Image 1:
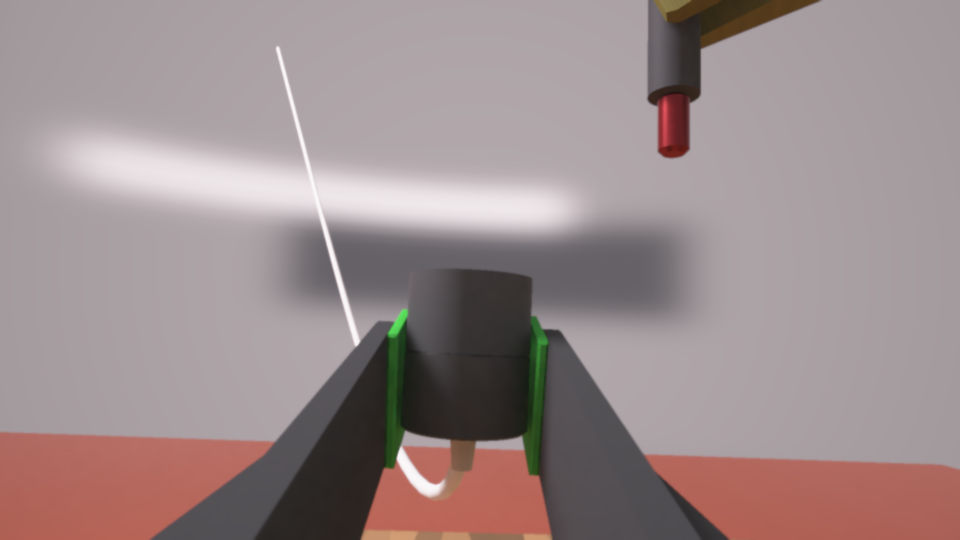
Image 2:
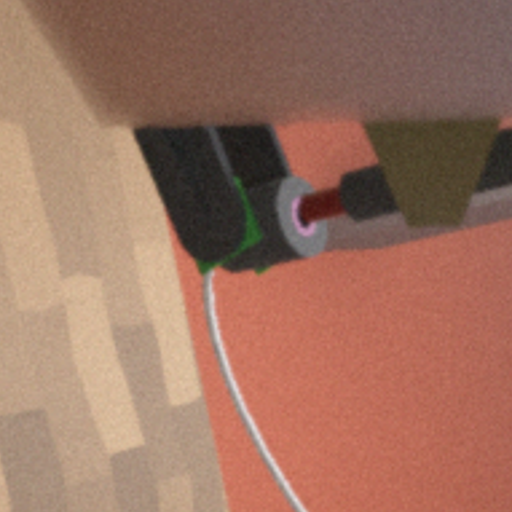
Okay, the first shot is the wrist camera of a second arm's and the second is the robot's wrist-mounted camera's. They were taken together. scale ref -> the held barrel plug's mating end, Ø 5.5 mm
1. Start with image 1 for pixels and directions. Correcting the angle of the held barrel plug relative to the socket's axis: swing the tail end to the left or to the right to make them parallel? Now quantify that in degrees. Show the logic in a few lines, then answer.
Leading end at (673, 154)
20 mm back along its center line: (673, 50)
If it were straight, that would be at (673, 50)
The difference has a component of 0.0 px to the right
At about 5.71 px/mm, that's 0.0 / 5.71 = 0.0 mm
Its tail end leans asin(0.0 / 20) = 0° that way
Answer: 0°
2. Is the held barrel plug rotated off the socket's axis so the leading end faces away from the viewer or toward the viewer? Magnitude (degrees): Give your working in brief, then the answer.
Leading end at (673, 154)
20 mm back along its center line: (673, 50)
If it were straight, that would be at (673, 50)
The difference has a component of 0.0 px toward the viewer
At about 3.07 px/mm, that's 0.0 / 3.07 = 0.0 mm
Its tail end leans asin(0.0 / 20) = 0° that way
Answer: 0°
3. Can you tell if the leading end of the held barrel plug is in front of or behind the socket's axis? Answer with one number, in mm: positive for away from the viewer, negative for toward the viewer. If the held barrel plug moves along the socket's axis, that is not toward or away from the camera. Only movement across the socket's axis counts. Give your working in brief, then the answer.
Image 1: leading end at (673, 154), socket at (471, 276)
Image 2: leading end at (304, 209), socket at (303, 216)
Let g be the gap along the axis, d the offset away from image 1's camera, and s the offset to the right in image 1
s ≈ 33.3 mm
In image 1 it looks 23.8 mm out along the axis: 0.99 g - 0.11 d + 0.02 s = 23.8
In image 2 it looks -1.2 mm across the axis (down is positive): 0.92 d - 0.39 s = -1.2
Solving: g = 24.8 mm, d = 12.8 mm
Answer: 12.8
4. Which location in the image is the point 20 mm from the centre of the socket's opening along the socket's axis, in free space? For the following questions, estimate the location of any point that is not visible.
(477, 157)
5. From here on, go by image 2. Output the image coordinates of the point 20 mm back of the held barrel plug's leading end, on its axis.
(395, 186)
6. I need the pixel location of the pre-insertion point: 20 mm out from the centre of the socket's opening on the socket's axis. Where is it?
(373, 199)
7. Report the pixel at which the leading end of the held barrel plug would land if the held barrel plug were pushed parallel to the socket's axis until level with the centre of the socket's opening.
(206, 234)
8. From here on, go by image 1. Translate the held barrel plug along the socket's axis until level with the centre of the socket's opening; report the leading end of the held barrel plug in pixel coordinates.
(673, 291)
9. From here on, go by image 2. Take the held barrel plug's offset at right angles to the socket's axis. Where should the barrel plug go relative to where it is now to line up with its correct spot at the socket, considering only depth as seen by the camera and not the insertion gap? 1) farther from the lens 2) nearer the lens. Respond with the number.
1
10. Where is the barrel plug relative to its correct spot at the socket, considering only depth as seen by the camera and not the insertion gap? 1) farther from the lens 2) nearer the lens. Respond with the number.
2
